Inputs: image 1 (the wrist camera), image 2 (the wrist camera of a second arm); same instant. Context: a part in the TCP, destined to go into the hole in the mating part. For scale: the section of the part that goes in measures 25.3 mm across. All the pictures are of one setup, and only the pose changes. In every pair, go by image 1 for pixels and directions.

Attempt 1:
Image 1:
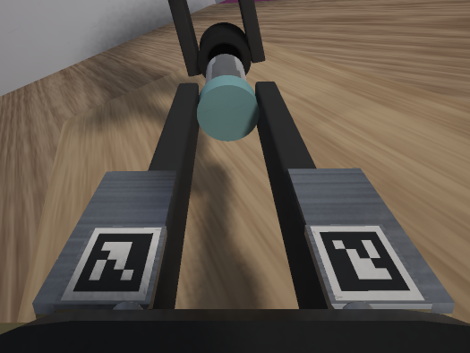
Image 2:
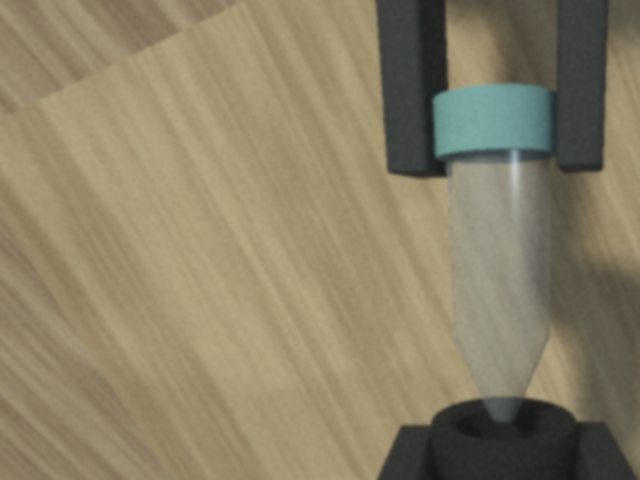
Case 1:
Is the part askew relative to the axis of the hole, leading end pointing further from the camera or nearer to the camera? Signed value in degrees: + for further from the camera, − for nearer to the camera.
0.2
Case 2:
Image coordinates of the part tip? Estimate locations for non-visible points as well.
(224, 61)
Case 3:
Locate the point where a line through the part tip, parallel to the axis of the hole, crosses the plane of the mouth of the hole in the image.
(224, 60)

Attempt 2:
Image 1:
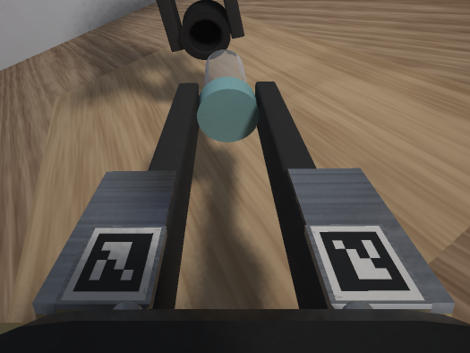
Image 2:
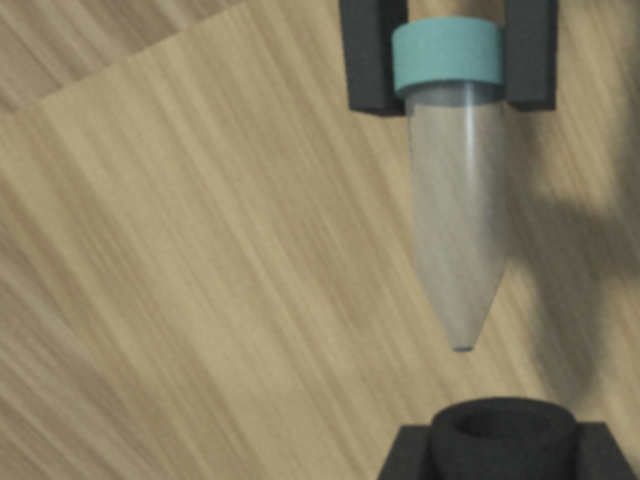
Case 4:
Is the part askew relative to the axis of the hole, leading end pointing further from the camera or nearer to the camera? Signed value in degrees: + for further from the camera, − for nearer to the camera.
0.0
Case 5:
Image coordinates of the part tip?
(223, 54)
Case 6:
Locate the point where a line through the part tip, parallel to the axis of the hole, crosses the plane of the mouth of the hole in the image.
(222, 46)

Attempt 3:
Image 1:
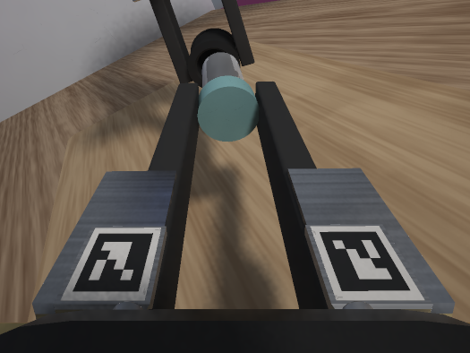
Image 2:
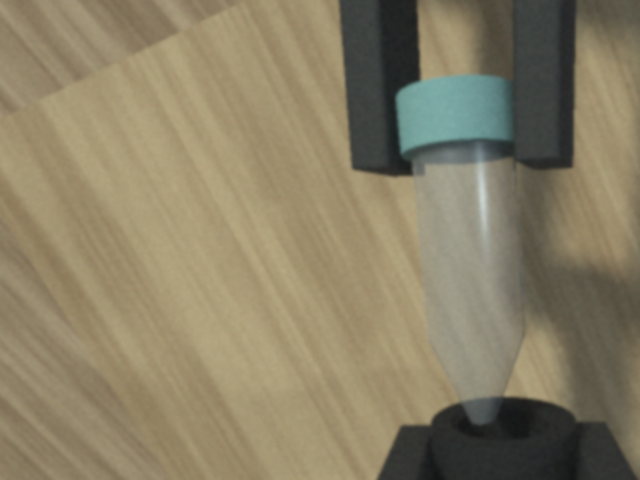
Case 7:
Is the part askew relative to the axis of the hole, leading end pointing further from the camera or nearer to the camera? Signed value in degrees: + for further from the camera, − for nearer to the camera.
-2.5
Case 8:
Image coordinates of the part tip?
(218, 58)
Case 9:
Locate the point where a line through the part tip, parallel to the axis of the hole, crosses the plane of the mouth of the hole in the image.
(218, 57)

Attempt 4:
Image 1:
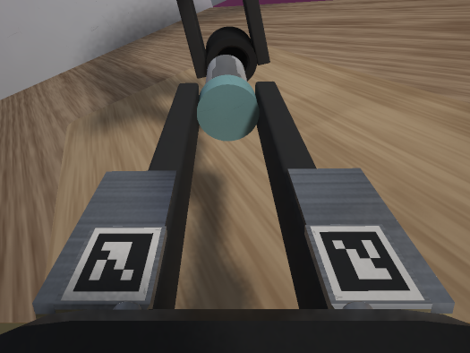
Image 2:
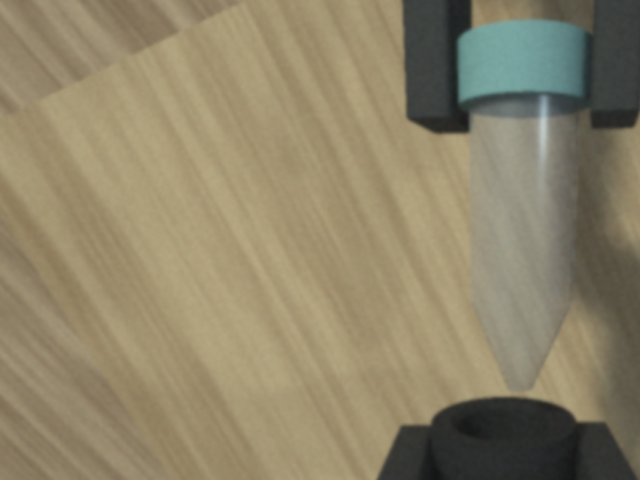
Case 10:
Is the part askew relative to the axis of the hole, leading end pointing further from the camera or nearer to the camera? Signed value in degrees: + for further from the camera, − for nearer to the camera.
0.6
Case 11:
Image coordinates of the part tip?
(225, 62)
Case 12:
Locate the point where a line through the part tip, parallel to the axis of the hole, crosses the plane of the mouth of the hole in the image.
(224, 57)

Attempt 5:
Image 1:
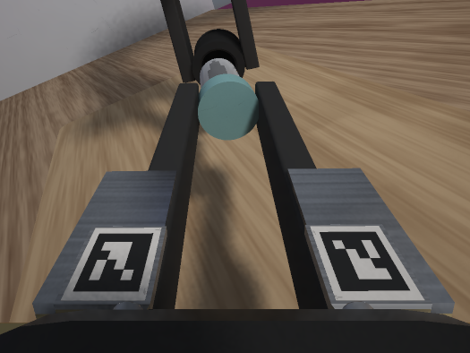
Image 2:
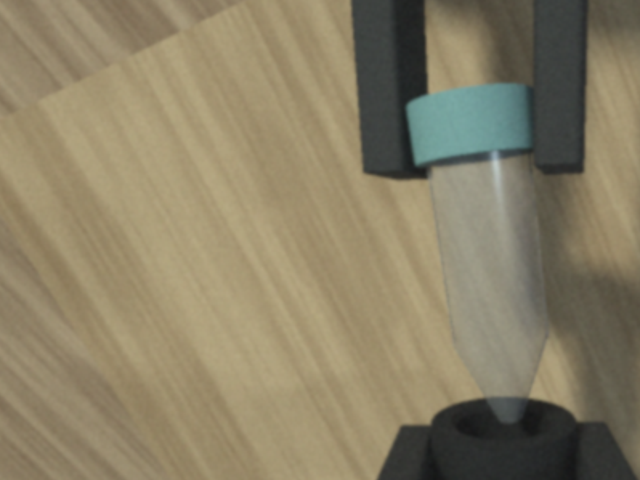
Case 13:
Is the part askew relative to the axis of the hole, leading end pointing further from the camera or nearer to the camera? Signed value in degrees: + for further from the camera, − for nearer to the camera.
3.8
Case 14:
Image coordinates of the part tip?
(215, 67)
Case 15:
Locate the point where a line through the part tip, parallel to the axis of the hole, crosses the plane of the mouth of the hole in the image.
(215, 67)
